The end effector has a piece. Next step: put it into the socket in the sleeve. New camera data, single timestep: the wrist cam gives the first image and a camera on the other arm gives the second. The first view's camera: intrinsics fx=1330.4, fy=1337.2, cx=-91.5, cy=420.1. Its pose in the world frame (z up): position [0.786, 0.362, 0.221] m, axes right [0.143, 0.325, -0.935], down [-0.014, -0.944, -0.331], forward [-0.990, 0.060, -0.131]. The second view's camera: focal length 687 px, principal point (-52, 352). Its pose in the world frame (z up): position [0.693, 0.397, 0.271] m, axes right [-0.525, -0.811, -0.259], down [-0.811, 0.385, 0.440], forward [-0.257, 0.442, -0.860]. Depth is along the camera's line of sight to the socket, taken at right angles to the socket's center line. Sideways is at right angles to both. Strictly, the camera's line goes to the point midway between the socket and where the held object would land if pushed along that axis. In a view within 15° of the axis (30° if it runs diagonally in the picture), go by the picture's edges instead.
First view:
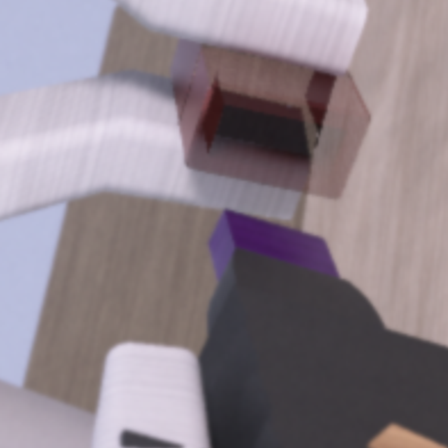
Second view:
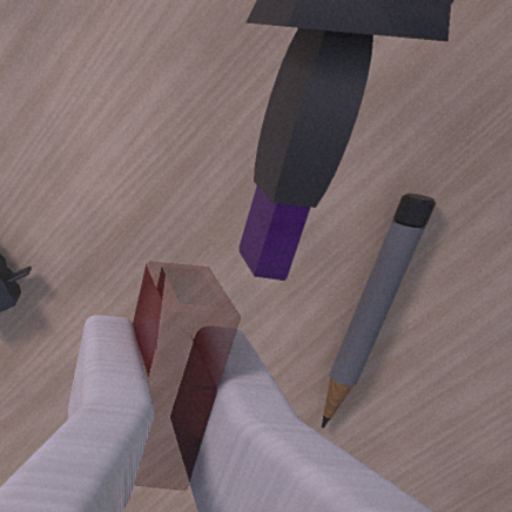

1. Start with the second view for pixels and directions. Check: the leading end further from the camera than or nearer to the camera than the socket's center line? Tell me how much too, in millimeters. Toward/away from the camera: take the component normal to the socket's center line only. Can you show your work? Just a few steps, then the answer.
The second view: leading end at (260, 265), socket at (190, 285)
The first view: leading end at (265, 238), socket at (277, 143)
Let g be the gap along the axis, d the offset away from the second view's camera, and s the offset to the right in the second view
s ≈ 7.8 mm
In the second view it looks 4.5 mm out along the axis: 0.93 g + 0.36 d - 0.02 s = 4.5
In the first view it looks 8.7 mm out along the axis: 0.4 g + 0.75 d + 0.53 s = 8.7
Solving: g = 3.3 mm, d = 4.3 mm
So: further, 4.3 mm
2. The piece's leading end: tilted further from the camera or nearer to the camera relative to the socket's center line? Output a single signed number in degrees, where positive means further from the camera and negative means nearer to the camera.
-3
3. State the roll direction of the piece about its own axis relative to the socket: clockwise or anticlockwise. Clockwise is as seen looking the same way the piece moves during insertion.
clockwise
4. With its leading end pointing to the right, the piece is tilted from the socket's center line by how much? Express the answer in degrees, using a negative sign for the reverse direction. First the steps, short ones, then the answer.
Leading end at (260, 265)
30 mm back along its center line: (337, 19)
If it were straight, that would be at (337, 19)
The difference has a component of 0.2 px to the left
At about 9.65 px/mm, that's 0.2 / 9.65 = 0.0 mm
Its back end leans asin(0.0 / 30) = 0° that way
So: 0
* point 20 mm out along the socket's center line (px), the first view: (304, 229)
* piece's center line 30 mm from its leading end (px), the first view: (319, 404)
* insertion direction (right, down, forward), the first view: [0.11, -0.55, 0.83]
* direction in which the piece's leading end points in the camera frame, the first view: [0.07, -0.57, 0.82]
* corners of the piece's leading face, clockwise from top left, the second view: (238, 251), (266, 255), (284, 281), (254, 276)
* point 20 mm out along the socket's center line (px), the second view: (230, 135)
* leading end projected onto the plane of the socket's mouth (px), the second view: (253, 287)
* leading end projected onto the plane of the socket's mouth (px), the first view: (262, 224)
